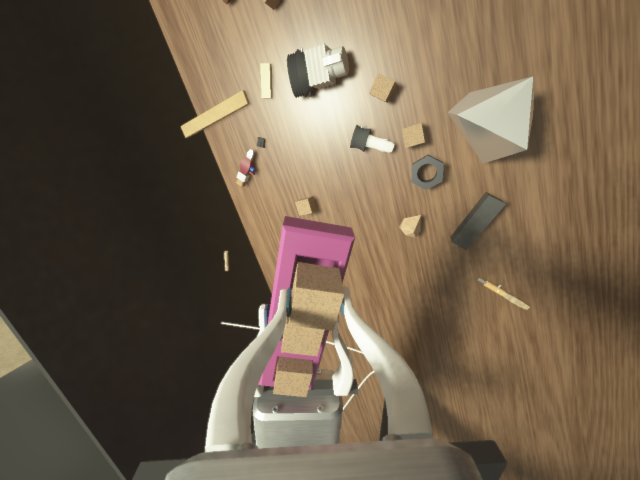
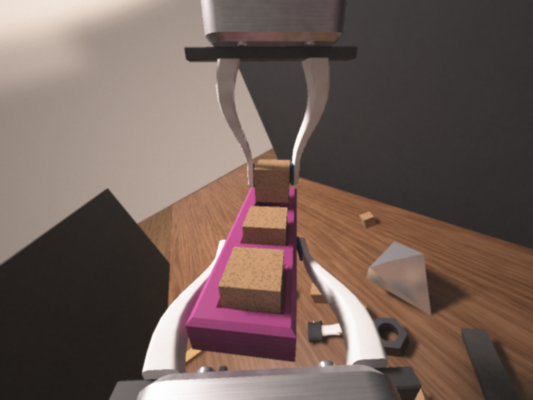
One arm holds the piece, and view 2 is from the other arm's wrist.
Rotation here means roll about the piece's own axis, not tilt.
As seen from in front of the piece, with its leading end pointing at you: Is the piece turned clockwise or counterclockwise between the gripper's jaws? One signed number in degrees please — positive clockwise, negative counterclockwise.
-13

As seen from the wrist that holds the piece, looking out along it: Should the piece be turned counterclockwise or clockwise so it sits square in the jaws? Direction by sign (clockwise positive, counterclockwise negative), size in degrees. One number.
-13

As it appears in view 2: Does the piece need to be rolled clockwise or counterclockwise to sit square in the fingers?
counterclockwise

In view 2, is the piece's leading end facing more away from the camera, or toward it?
away

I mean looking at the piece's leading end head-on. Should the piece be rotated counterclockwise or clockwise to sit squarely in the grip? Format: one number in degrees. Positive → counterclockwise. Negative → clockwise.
-13
